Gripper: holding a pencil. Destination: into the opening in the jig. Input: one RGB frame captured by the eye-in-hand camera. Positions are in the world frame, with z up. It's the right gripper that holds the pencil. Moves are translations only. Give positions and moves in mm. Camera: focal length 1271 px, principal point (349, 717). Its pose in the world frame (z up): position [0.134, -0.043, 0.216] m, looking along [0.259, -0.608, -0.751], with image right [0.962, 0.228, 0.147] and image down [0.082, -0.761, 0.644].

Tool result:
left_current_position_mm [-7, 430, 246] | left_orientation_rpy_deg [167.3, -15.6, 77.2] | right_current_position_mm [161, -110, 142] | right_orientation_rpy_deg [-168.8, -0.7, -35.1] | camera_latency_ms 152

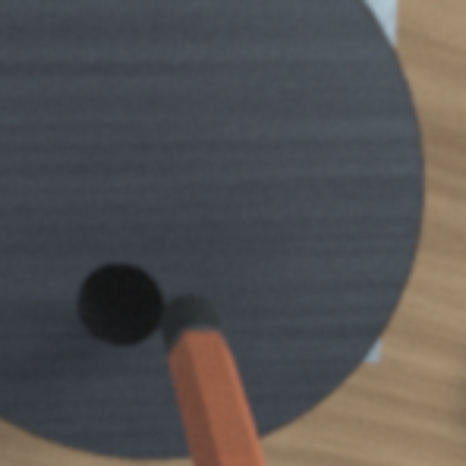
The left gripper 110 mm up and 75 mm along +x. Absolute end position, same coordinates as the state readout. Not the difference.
[68, 430, 356]
